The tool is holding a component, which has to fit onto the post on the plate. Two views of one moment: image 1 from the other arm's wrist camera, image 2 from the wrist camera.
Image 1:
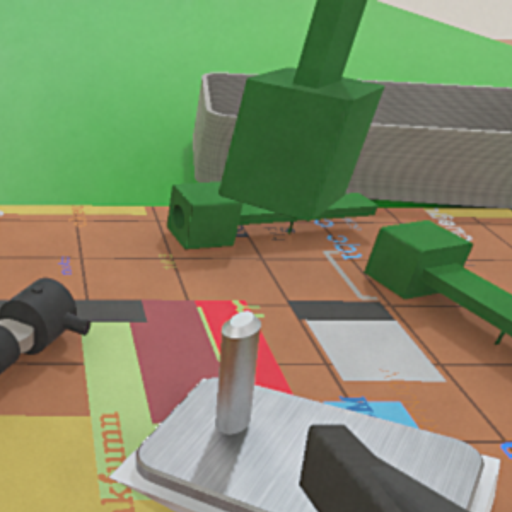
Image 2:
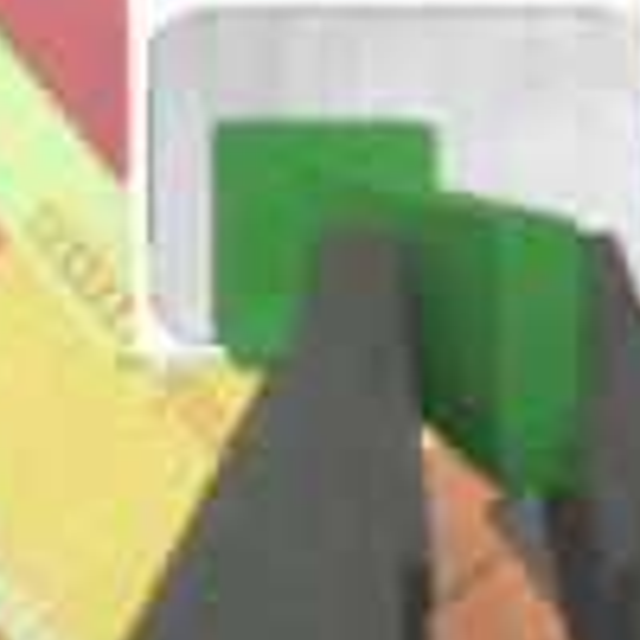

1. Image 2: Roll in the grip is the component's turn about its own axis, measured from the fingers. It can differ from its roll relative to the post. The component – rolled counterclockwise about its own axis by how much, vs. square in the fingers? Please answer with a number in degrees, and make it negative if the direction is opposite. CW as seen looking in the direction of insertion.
0
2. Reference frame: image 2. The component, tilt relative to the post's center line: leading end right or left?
Left
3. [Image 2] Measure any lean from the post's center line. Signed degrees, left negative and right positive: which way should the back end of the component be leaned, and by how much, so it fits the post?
-10°
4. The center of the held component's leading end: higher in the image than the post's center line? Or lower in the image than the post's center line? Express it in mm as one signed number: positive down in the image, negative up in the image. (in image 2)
-0.3
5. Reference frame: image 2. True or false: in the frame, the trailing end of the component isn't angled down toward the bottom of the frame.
True
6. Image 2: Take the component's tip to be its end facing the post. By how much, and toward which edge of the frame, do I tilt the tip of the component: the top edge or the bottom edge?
4° toward the top edge
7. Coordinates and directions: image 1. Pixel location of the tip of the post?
(241, 319)
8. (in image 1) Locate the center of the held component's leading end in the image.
(282, 195)
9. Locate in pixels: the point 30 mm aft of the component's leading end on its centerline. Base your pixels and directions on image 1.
(331, 37)
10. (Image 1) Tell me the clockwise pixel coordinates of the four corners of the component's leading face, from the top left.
(215, 195), (259, 171), (346, 195), (309, 223)
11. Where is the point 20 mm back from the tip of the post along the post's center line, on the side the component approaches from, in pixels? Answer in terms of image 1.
(248, 241)
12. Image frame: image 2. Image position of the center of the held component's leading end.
(302, 229)
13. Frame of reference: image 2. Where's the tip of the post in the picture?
(257, 195)
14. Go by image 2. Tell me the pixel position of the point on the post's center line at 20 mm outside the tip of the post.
(249, 217)
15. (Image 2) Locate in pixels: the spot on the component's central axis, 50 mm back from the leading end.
(393, 278)
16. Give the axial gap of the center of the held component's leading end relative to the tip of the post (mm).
31.3 mm
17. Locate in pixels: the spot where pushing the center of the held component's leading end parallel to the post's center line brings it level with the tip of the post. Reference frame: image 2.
(307, 192)
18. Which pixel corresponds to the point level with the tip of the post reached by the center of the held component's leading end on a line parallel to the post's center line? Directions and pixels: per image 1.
(267, 324)
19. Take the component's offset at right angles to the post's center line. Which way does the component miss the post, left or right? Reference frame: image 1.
right
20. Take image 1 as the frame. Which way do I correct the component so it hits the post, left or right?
left
